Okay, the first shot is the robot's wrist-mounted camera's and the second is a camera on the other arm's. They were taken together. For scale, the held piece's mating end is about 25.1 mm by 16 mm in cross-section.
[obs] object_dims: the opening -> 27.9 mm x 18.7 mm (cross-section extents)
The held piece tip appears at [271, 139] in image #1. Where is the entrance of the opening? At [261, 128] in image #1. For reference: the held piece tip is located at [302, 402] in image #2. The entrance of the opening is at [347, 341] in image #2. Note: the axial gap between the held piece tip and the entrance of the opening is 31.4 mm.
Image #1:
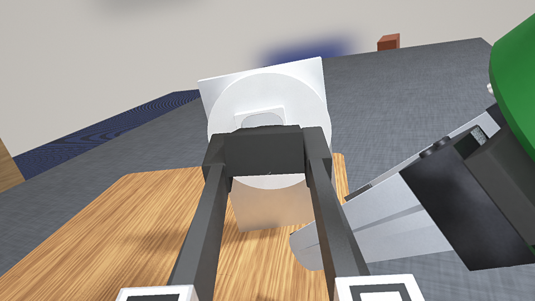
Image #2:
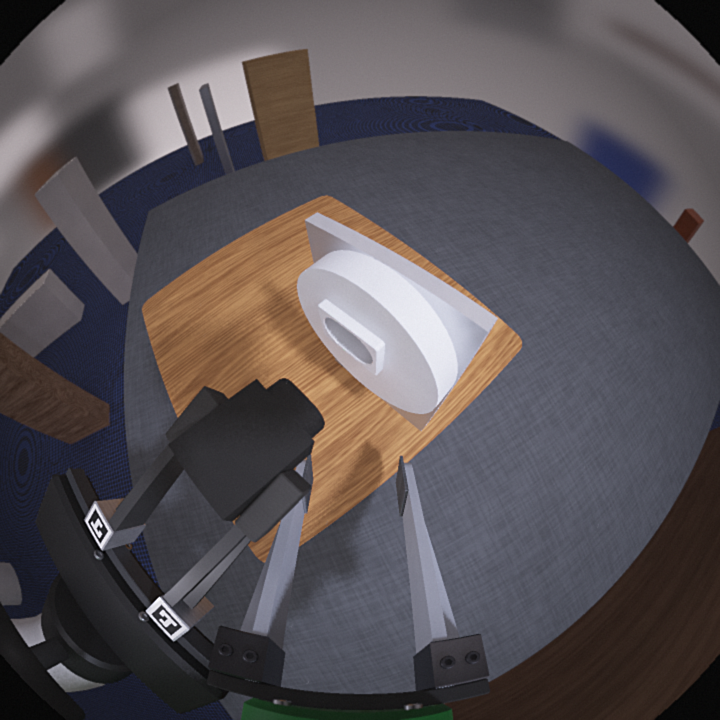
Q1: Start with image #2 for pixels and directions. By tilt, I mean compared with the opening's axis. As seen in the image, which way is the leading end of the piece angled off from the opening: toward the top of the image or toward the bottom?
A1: bottom
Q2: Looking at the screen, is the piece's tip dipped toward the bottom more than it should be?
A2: Yes
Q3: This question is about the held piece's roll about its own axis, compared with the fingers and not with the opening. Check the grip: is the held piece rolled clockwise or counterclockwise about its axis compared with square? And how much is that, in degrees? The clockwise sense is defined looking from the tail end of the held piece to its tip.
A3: 0°
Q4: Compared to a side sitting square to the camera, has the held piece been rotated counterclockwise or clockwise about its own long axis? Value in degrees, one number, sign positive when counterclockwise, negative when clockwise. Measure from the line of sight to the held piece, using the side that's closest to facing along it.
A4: 17
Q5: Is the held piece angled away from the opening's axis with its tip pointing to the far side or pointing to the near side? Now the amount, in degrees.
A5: 14° to the far side
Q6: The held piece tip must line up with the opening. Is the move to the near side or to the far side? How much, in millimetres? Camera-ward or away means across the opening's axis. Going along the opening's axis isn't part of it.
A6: 5.8 mm to the far side
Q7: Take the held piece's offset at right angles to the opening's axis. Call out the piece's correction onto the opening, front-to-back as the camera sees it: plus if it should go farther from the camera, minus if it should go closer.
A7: +5.8 mm
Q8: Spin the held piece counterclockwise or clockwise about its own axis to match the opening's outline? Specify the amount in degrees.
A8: 6° counterclockwise
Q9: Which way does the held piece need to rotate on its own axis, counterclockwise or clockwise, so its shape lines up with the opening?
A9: Counterclockwise
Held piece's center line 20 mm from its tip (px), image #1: [268, 144]
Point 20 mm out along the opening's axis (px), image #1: [260, 139]
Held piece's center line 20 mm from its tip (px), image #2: [261, 435]
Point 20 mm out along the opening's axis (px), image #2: [312, 373]
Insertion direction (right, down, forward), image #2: [0.68, -0.66, 0.32]
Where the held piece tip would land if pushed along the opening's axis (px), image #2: [359, 347]
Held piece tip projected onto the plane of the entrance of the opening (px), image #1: [271, 121]
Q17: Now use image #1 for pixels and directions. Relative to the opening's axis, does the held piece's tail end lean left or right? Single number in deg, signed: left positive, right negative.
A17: 4
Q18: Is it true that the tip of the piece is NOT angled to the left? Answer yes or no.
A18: yes
